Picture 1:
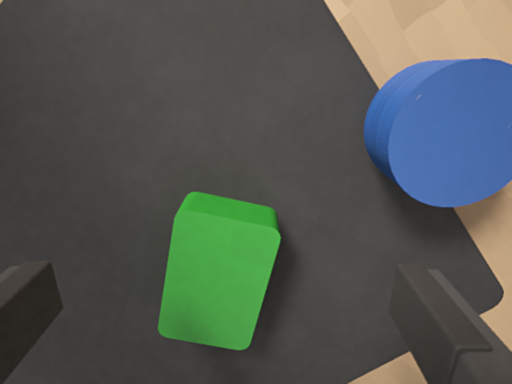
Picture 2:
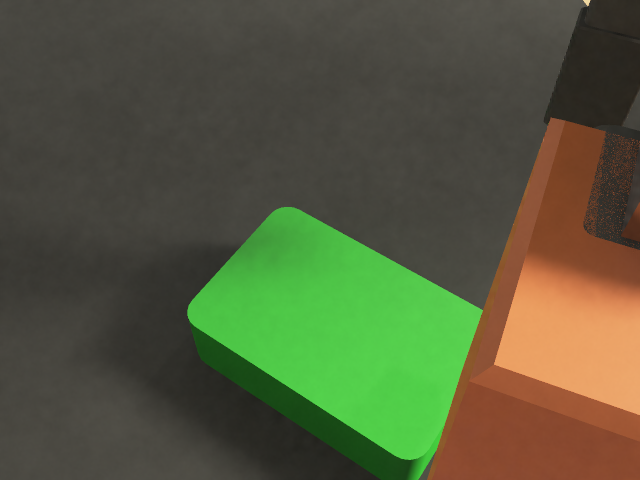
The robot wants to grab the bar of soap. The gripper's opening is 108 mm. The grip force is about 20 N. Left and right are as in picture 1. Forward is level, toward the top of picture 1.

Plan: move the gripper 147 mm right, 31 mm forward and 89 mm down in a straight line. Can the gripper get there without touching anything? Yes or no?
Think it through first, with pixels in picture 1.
Path of the gripper's tip: [225, 287] to [506, 137]
Height above the table: 90 mm to 0 mm
After 146 mm, a finger hits the cylinder at [389, 145].
Answer: No
